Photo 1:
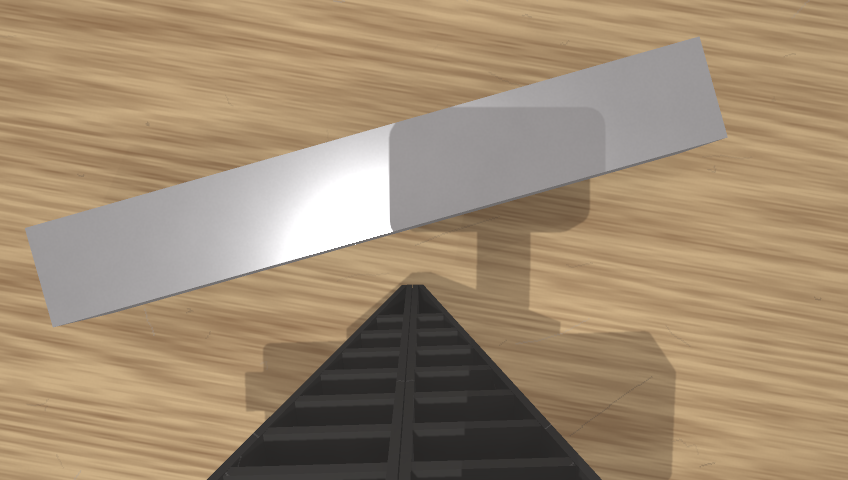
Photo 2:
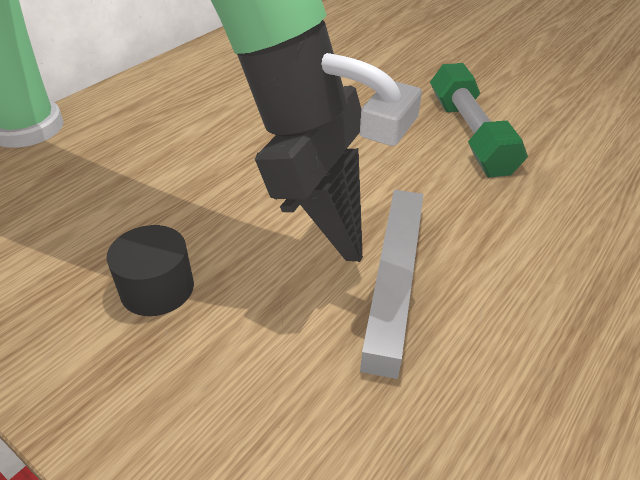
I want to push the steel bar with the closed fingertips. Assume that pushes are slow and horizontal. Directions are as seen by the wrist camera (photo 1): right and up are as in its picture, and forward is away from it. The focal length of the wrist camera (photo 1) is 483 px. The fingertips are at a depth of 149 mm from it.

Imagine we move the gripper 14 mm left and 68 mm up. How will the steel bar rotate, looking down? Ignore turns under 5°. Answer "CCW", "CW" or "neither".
CCW

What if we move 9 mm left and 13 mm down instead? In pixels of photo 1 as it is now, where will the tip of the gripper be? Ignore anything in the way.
(383, 347)

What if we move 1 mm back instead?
(414, 307)
